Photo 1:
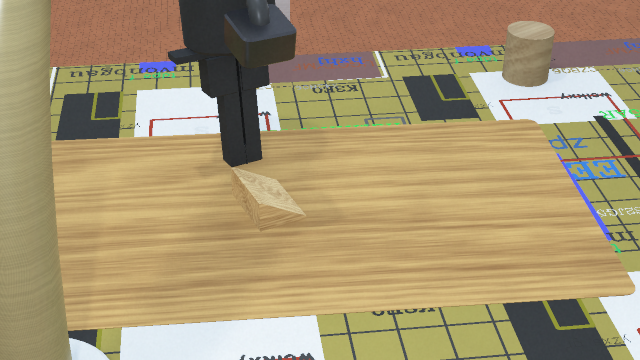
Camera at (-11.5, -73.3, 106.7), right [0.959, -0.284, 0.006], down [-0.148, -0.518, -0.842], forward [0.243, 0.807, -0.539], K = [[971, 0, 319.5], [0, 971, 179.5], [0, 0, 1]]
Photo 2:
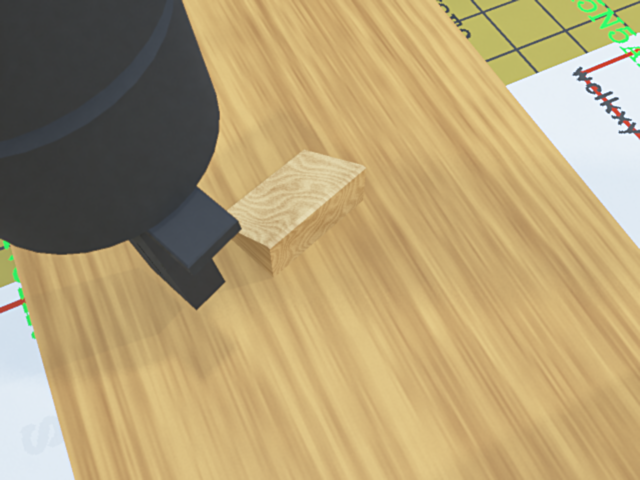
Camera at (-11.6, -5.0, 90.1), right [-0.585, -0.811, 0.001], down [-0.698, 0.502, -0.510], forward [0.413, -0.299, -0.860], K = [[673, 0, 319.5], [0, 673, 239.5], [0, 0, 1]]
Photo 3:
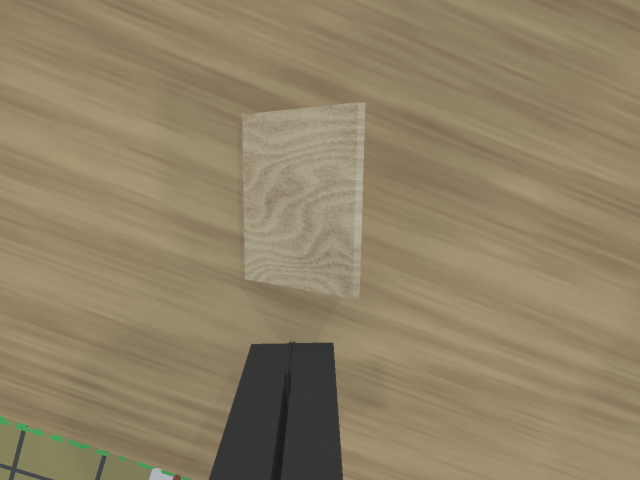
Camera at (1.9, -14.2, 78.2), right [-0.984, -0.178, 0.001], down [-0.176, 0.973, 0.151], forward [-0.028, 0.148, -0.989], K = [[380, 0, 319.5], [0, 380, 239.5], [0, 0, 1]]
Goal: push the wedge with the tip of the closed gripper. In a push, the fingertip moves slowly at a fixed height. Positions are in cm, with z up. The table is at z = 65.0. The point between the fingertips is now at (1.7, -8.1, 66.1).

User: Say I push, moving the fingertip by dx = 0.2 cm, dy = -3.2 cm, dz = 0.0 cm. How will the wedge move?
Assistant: It slides along with almost no turn.

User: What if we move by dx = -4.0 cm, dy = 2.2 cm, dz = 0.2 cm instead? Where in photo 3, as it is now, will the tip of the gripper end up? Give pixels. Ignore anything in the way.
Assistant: (397, 443)

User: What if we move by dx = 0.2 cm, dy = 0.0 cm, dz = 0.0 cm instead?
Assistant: (286, 362)
